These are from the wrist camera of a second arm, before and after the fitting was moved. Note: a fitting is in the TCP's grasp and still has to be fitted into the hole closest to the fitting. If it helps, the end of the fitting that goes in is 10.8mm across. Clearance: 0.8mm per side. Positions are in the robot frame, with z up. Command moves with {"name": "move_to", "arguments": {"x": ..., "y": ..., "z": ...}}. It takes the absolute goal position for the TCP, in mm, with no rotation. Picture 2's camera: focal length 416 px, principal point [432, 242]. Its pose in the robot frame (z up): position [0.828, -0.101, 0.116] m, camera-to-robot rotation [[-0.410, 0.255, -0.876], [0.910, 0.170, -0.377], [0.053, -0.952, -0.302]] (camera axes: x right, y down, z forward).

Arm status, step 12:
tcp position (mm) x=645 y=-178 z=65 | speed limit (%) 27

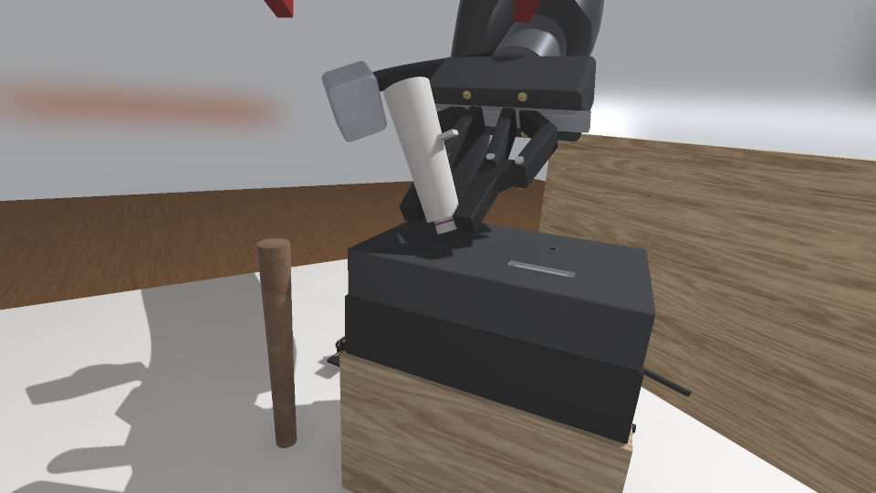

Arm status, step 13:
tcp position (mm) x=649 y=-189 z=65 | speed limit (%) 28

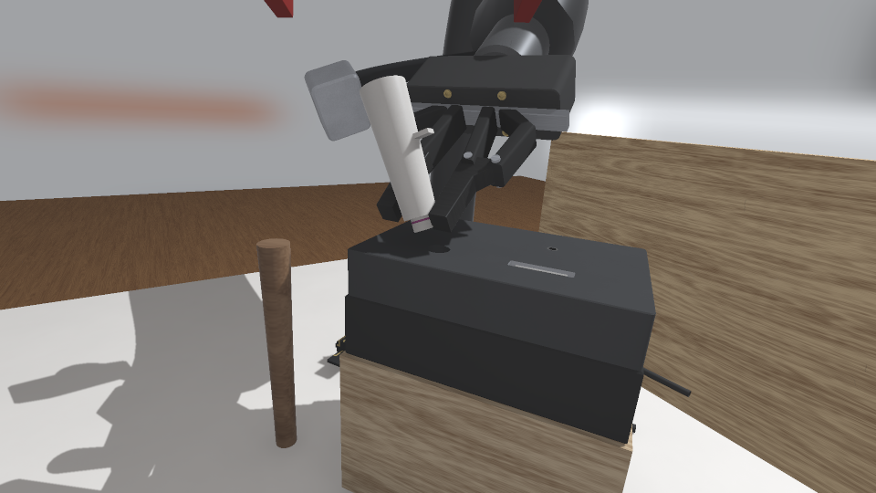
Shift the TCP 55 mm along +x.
{"name": "move_to", "arguments": {"x": 704, "y": -189, "z": 65}}
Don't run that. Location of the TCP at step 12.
x=645 y=-178 z=65
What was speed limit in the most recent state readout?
28%
